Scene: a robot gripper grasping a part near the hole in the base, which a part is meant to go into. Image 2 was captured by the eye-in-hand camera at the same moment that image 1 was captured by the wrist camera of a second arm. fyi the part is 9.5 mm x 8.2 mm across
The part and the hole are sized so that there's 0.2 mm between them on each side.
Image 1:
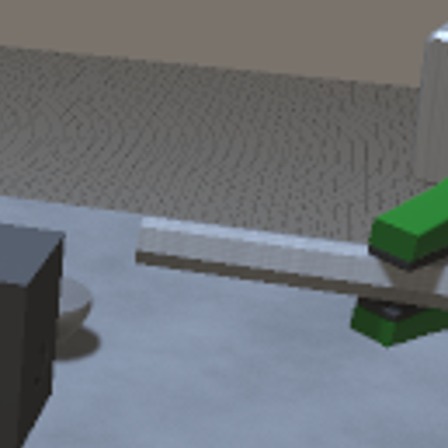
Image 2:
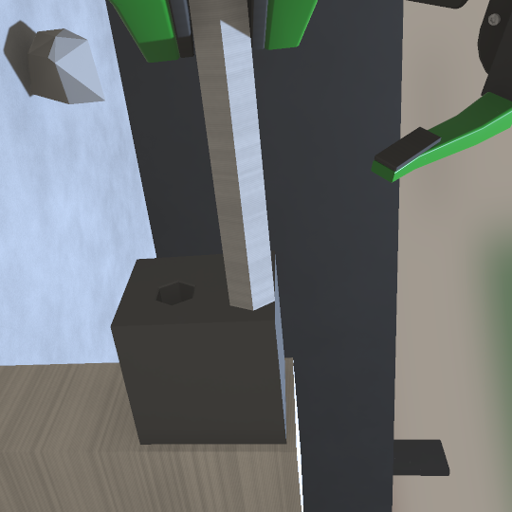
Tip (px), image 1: (139, 240)
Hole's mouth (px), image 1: (41, 364)
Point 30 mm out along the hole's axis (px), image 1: (188, 390)
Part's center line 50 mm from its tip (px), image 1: (392, 276)
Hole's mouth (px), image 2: (175, 292)
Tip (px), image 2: (251, 295)
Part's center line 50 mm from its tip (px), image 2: (219, 15)
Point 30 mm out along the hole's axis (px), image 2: (153, 175)
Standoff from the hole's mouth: 13.6 mm
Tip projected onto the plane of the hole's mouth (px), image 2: (258, 353)
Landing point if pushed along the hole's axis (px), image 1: (76, 231)
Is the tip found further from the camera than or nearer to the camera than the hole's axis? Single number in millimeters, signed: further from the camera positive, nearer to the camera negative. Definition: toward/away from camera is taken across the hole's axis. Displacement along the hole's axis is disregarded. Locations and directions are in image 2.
-26.2
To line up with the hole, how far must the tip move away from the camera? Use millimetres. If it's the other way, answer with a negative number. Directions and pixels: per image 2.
26.2
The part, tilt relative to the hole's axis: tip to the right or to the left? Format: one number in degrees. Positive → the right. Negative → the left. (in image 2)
0.0
